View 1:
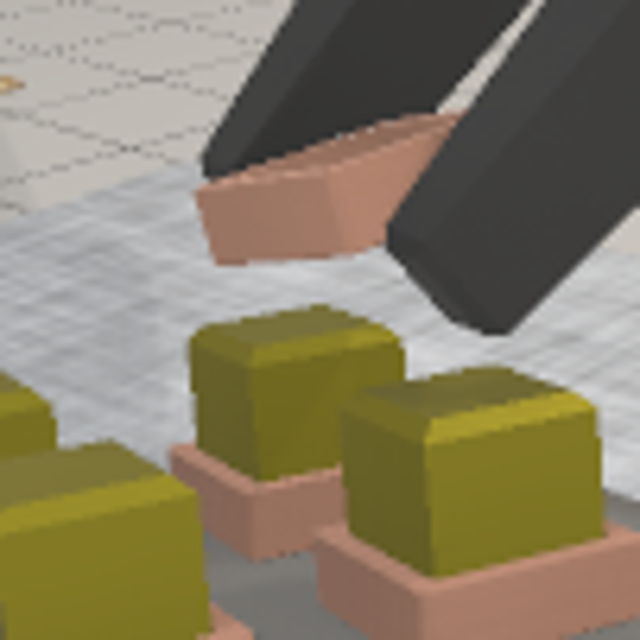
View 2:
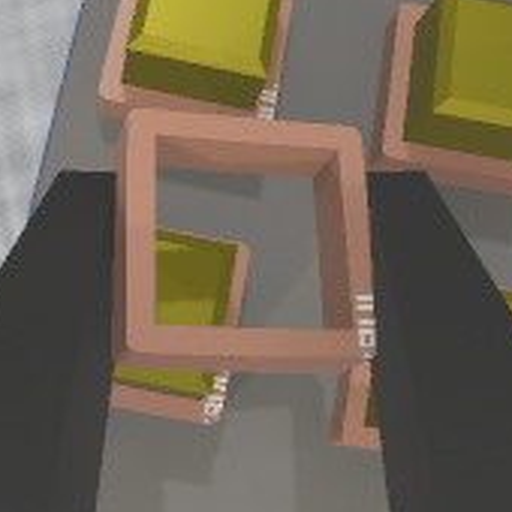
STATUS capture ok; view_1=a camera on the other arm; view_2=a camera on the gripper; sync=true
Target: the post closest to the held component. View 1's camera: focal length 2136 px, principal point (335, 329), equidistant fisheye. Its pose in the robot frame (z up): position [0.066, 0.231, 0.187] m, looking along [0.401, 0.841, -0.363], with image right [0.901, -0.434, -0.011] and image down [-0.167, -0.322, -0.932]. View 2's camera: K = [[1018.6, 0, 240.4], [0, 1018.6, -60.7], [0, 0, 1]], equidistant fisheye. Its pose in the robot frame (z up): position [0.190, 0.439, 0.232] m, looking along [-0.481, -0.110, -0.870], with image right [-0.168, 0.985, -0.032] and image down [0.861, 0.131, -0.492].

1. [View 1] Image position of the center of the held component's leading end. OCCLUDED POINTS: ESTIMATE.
(379, 223)
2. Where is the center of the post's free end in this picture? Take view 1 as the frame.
(463, 389)
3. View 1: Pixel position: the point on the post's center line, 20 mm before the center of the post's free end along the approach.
(450, 210)
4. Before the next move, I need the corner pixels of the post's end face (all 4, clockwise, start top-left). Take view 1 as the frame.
(358, 389), (493, 362), (572, 389), (430, 419)
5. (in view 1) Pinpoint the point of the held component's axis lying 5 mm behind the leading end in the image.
(366, 180)
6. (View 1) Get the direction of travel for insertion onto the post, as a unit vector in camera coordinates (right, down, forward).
[0.09, 0.97, 0.21]
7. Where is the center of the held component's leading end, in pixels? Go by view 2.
(231, 256)
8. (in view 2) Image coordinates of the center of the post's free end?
(148, 302)
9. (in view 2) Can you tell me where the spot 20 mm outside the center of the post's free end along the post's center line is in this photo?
(157, 280)
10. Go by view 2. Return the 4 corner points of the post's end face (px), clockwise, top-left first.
(98, 227), (223, 253), (200, 377), (71, 350)
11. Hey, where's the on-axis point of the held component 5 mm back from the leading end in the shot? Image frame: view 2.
(242, 243)
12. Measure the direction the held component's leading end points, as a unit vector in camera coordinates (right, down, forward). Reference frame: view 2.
[-0.27, 0.57, 0.78]
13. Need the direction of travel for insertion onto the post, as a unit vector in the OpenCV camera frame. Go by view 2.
[-0.14, 0.46, 0.88]
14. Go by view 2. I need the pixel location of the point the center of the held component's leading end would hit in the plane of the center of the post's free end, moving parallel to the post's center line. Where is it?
(213, 279)
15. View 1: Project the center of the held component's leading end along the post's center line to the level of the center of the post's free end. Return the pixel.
(392, 384)
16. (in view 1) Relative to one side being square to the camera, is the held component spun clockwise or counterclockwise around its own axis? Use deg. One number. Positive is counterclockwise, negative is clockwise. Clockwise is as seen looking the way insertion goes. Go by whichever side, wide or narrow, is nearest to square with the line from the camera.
34
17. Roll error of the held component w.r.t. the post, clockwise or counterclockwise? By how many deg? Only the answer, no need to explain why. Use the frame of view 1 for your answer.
counterclockwise, 10°
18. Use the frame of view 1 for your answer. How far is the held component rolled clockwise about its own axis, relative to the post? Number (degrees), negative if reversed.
-10
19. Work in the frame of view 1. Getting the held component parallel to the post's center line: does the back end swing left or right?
right
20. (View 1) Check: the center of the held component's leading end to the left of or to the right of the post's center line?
left
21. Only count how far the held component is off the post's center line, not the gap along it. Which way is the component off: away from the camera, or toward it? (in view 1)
away
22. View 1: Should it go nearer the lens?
Yes
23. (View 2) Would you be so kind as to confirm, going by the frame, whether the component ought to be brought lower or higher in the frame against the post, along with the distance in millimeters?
Lower, 3.4 mm
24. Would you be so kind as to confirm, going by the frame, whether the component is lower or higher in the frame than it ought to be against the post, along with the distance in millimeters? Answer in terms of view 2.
Higher, 3.4 mm
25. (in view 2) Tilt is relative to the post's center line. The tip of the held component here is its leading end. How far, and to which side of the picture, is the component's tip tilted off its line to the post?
8° to the left
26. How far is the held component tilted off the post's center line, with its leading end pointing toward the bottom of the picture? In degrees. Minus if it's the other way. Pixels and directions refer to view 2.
8
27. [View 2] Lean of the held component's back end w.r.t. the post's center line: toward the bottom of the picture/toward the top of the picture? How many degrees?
up, 8°
